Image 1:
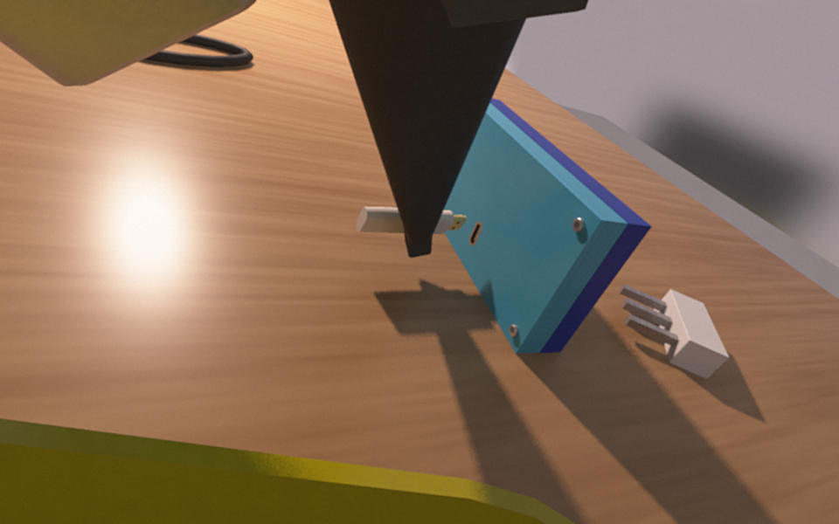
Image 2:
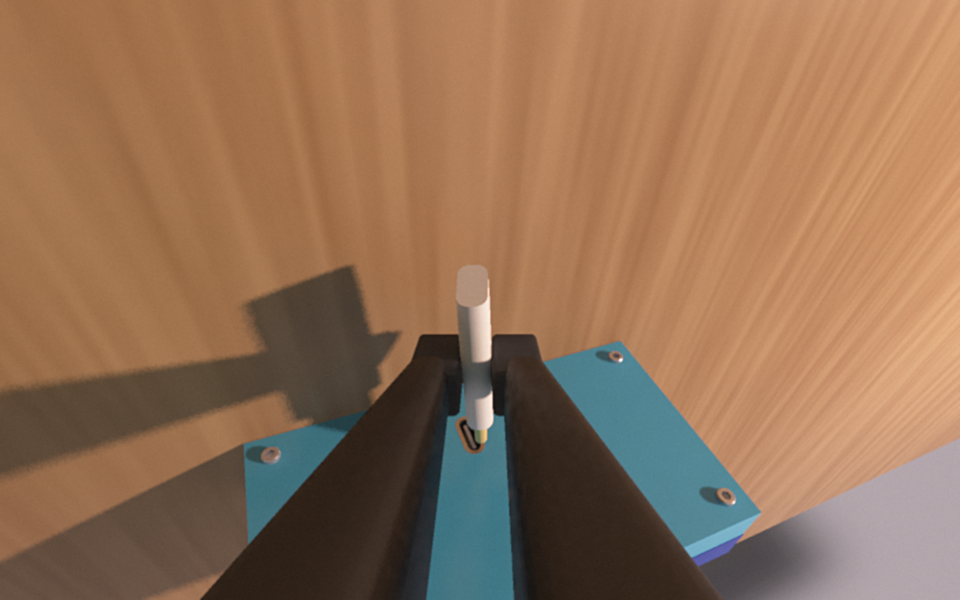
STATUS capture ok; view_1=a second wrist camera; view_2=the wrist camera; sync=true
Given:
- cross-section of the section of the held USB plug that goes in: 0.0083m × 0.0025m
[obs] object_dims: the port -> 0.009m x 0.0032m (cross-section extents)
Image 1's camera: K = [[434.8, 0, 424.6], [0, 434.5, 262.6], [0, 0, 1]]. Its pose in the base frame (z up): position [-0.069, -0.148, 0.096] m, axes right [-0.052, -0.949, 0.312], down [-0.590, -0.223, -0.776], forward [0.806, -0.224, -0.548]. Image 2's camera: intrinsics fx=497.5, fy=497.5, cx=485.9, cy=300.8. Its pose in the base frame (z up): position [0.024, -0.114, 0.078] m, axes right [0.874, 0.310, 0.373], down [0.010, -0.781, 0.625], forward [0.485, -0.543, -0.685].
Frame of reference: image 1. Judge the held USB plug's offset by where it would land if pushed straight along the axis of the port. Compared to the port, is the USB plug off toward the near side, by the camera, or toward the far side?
Toward the near side, 1.1 mm.
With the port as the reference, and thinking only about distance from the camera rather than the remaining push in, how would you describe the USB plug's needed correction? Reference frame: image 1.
Further from the camera
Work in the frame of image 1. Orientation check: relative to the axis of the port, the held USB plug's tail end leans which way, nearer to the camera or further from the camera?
Nearer
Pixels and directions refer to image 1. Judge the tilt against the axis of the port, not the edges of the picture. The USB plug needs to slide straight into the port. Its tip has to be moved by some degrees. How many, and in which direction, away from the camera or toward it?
4 degrees, toward the camera.
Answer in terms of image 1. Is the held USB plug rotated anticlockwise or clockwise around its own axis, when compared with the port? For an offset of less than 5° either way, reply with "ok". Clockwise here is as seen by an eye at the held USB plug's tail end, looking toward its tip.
Clockwise
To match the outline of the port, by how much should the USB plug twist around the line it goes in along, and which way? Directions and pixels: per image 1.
Anticlockwise, 22°.
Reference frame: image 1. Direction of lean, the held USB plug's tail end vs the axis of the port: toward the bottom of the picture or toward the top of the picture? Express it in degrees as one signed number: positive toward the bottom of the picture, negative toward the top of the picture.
3
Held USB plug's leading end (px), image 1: (461, 223)
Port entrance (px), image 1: (475, 233)
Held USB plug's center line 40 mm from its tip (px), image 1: (366, 219)
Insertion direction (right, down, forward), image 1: [0.90, 0.05, 0.44]
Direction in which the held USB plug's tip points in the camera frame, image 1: [0.87, -0.02, 0.49]
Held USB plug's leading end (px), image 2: (481, 427)
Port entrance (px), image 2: (469, 434)
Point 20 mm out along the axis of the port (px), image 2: (473, 380)
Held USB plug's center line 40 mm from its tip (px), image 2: (472, 292)
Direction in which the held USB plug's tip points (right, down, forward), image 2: [0.03, 0.74, 0.67]
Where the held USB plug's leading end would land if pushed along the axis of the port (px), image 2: (479, 446)
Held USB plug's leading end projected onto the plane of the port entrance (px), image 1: (478, 224)
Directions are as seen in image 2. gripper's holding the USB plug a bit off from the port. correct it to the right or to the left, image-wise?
to the left
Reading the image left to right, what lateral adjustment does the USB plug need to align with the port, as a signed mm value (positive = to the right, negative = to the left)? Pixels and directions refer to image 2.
-2.5 mm
